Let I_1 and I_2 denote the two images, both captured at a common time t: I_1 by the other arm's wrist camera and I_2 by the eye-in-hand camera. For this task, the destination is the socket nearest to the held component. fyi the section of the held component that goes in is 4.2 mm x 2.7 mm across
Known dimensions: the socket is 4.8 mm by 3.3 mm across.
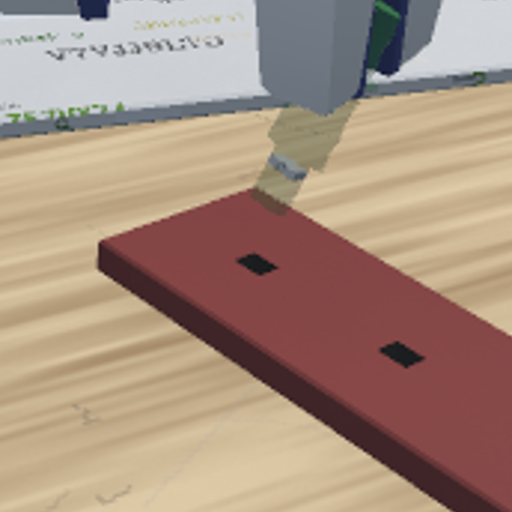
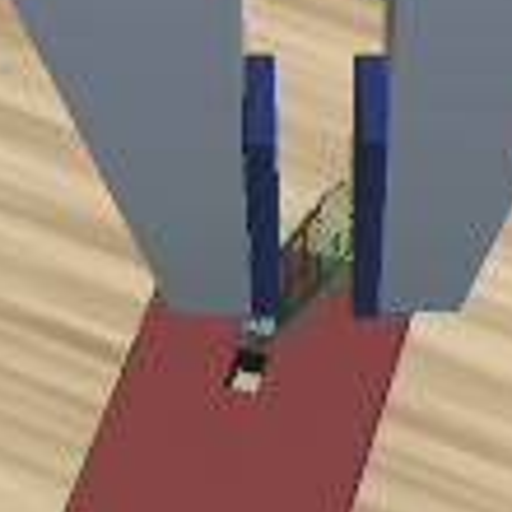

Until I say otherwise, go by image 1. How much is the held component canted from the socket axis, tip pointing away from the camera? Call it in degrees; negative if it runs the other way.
-7

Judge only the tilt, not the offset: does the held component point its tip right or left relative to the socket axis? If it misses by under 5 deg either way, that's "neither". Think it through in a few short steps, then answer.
Tip at x=268, y=204
10 mm back along its center line: x=304, y=134
If it were straight, that would be at x=273, y=129
The difference has a component of 31.5 px right
At about 8.41 px/mm, that's 31.5 / 8.41 = 3.7 mm
Its back end leans asin(3.7 / 10) = 22° that way, so its tip points left
Answer: Left
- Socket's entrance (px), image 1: x=256, y=264
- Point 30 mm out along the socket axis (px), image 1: x=272, y=37
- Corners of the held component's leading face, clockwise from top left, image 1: x=249, y=195, x=262, y=195, x=286, y=213, x=273, y=214
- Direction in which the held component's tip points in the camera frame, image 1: [-0.44, 0.86, 0.24]
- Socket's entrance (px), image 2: x=246, y=369
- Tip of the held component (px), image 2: x=244, y=330
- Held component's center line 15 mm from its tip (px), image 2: x=290, y=279
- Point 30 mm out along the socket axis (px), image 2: x=241, y=180
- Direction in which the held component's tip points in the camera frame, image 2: [-0.29, 0.29, 0.91]
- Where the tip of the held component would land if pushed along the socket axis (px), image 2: x=245, y=378
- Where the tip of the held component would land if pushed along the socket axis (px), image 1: x=263, y=266
